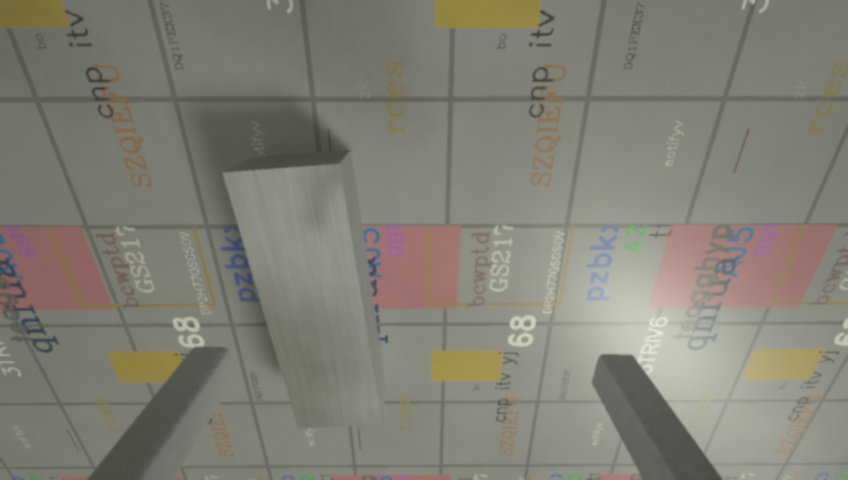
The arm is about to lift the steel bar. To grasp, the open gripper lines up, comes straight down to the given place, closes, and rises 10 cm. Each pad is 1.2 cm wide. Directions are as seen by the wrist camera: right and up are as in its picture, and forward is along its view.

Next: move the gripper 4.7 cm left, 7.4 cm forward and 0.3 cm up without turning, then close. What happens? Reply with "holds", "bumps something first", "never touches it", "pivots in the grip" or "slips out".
holds

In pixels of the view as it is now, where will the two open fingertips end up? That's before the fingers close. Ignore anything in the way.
(210, 306) and (427, 310)

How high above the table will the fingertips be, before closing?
1.2 cm

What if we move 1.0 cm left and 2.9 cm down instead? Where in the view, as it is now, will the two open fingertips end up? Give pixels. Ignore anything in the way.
(197, 462) and (558, 467)

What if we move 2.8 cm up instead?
(233, 264) and (593, 272)

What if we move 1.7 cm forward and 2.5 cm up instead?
(259, 267) and (571, 274)
